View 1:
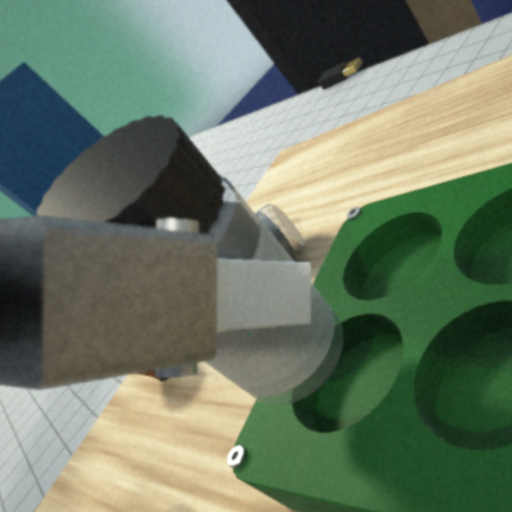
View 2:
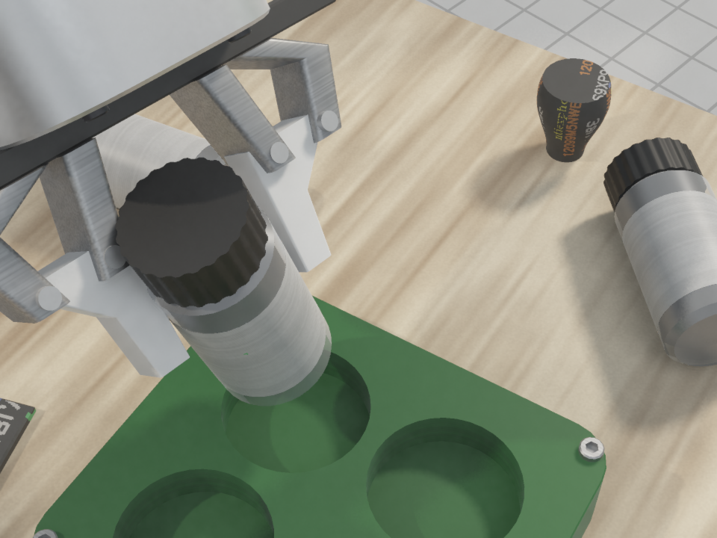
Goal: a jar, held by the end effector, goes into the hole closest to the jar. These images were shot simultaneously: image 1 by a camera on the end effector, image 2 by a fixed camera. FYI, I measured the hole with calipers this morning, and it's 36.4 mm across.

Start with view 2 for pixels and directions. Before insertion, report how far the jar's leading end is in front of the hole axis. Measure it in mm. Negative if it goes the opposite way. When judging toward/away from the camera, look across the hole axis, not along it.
-5
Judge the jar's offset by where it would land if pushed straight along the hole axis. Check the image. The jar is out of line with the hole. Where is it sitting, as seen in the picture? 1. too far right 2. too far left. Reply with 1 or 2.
2
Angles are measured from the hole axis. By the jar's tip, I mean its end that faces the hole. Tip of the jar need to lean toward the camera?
Yes
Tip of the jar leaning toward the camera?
No
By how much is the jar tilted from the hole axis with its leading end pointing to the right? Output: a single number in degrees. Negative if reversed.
13.2
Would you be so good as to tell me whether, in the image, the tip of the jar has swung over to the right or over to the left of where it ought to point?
It has swung 13.2° over to the right.
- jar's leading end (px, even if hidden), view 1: x=294, y=353
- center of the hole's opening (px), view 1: x=344, y=368
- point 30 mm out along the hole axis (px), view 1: x=271, y=302
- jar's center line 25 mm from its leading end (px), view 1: x=238, y=299
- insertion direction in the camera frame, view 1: [0.56, 0.63, 0.54]
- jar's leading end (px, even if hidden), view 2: x=275, y=353
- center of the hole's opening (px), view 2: x=296, y=406
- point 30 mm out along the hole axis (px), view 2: x=287, y=333
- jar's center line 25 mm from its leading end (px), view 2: x=242, y=304
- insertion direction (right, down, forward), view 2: [0.02, 0.64, 0.77]
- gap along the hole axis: 16 mm
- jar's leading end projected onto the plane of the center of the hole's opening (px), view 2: x=280, y=392
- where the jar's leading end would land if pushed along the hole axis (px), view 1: x=333, y=386
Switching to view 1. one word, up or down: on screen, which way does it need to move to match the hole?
up
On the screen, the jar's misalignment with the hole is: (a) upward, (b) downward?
(b) downward
